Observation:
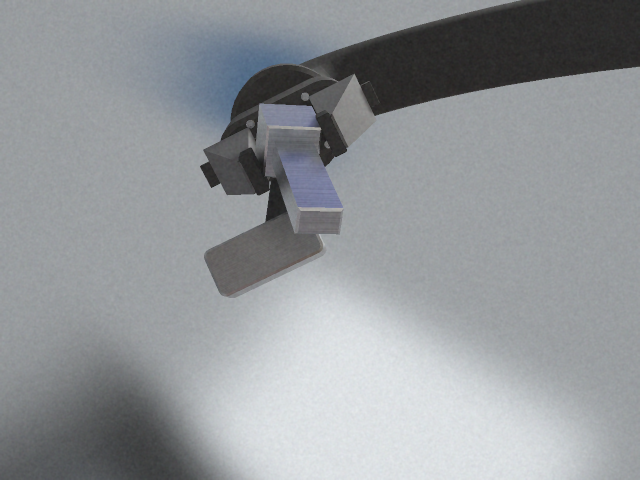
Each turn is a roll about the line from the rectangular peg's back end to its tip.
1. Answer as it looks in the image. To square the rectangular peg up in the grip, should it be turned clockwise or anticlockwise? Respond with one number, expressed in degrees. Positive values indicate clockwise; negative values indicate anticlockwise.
-31.0
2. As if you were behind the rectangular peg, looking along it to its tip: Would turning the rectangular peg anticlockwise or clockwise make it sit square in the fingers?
Clockwise
